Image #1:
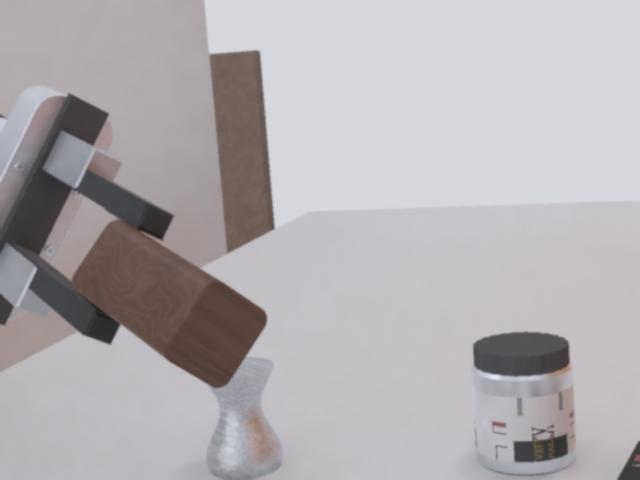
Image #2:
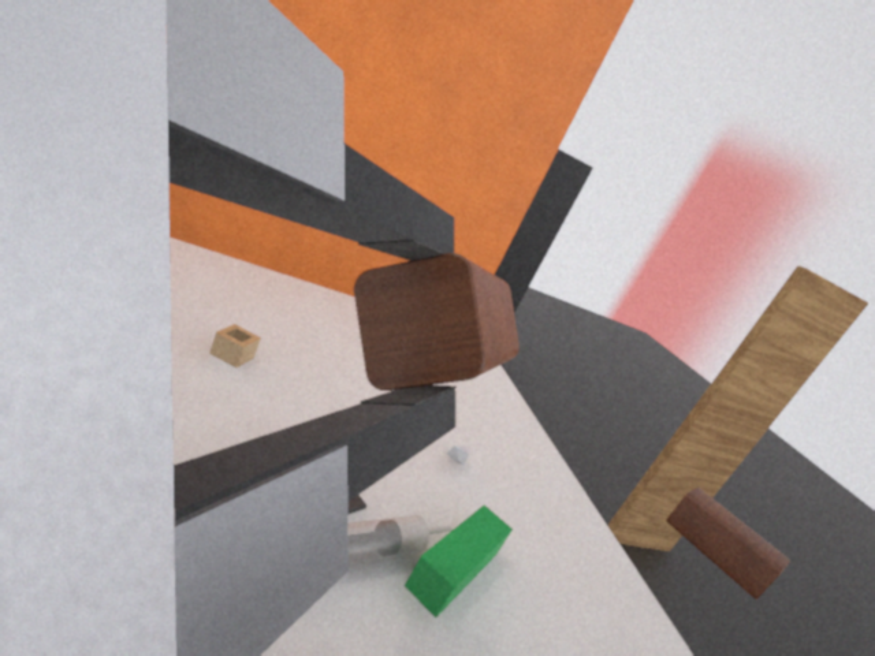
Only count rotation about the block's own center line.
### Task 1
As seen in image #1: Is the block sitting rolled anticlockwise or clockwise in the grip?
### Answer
Clockwise
